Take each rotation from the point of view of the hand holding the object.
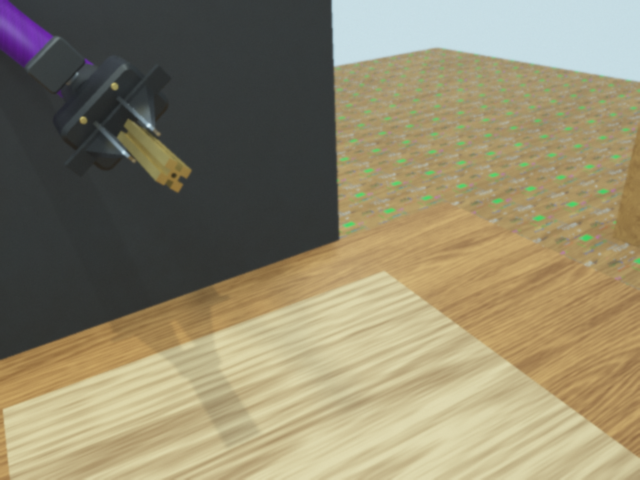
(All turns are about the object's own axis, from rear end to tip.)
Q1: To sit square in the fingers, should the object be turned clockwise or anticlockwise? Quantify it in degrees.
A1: 12° anticlockwise
